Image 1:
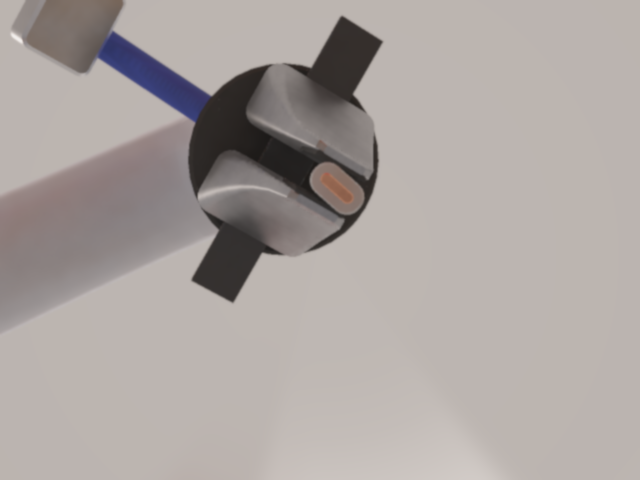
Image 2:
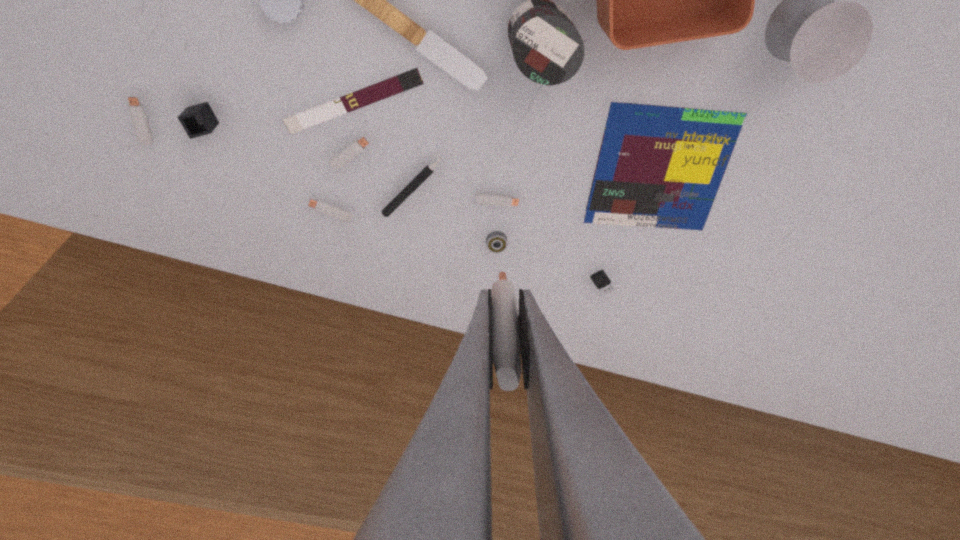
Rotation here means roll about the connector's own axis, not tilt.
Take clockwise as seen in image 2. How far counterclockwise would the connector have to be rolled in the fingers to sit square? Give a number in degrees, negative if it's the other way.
-11.5
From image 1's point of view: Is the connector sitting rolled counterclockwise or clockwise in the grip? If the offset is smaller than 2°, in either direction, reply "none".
Clockwise
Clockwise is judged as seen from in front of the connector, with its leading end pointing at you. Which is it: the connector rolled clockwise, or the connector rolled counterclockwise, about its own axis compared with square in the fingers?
Clockwise
